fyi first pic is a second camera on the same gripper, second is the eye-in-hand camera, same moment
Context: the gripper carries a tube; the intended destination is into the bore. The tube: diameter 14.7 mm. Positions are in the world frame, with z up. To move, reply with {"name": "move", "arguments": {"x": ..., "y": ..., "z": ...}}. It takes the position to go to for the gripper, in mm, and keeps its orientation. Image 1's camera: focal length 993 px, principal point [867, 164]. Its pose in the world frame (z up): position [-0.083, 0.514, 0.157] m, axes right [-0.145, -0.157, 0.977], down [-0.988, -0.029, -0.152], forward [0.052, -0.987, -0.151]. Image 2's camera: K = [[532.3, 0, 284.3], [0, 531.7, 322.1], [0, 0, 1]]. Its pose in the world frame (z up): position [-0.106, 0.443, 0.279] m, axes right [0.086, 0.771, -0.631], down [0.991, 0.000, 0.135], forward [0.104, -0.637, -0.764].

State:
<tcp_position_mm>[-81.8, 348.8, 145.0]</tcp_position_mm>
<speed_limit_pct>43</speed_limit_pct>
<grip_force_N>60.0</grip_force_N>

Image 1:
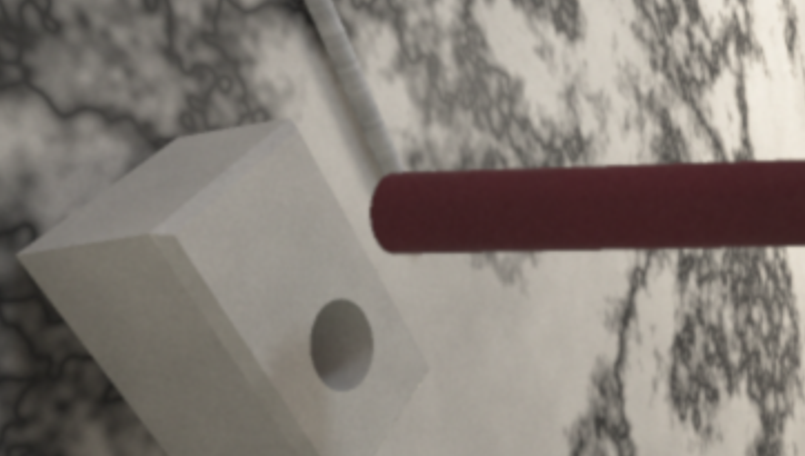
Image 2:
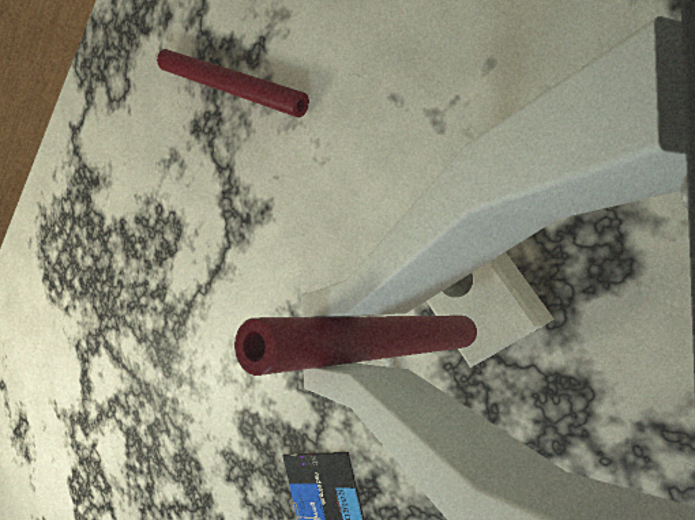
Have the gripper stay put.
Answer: {"name": "move", "arguments": {"x": -81.8, "y": 348.8, "z": 145.0}}
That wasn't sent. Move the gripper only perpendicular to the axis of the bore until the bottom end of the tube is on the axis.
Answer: {"name": "move", "arguments": {"x": -104.2, "y": 339.2, "z": 145.0}}
